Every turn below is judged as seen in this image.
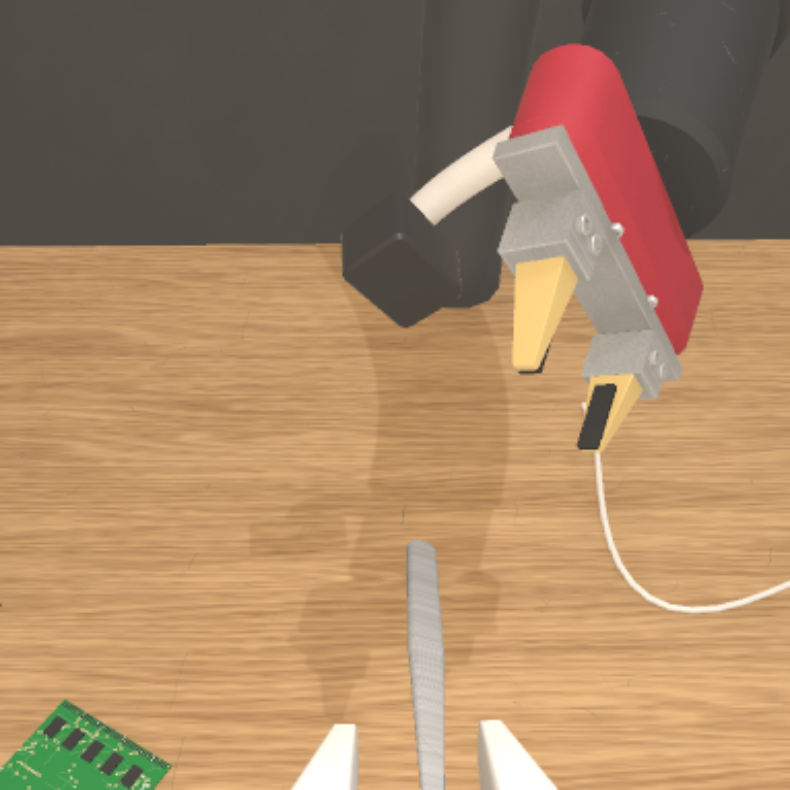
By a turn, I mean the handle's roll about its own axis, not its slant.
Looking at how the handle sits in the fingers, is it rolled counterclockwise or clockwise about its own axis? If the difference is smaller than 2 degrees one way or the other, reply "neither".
clockwise

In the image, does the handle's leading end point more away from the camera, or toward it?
away
